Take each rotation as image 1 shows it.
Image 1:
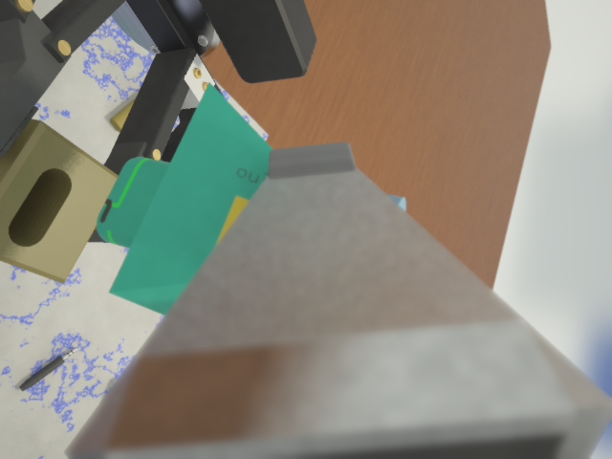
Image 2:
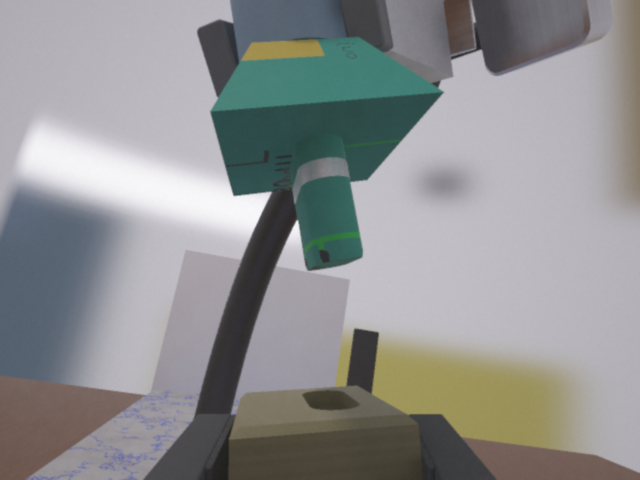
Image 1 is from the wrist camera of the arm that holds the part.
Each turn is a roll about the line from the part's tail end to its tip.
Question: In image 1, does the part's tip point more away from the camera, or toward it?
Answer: Away

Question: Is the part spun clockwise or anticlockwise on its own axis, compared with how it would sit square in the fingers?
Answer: Anticlockwise

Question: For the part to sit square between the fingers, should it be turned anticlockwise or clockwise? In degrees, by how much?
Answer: 32° clockwise
